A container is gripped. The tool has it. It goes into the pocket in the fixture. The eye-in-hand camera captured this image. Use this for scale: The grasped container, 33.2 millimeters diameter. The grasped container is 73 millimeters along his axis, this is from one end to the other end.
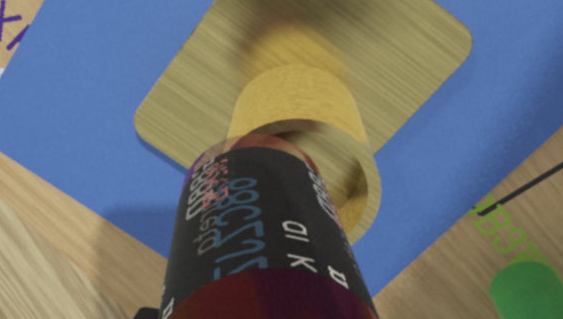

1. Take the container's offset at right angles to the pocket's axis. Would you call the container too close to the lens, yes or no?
Yes

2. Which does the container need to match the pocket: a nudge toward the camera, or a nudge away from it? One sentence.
It needs a nudge away from the camera.

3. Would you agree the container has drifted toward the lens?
Yes

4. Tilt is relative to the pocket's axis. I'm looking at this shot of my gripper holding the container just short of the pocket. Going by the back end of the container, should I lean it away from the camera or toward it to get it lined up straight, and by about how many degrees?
Away from the camera, 4°

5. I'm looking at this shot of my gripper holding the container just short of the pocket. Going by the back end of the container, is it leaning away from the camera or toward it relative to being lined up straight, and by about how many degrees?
Toward the camera, 4°

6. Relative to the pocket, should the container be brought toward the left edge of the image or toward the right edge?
It should be brought toward the right edge.

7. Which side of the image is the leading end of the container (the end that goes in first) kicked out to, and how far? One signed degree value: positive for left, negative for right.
6°
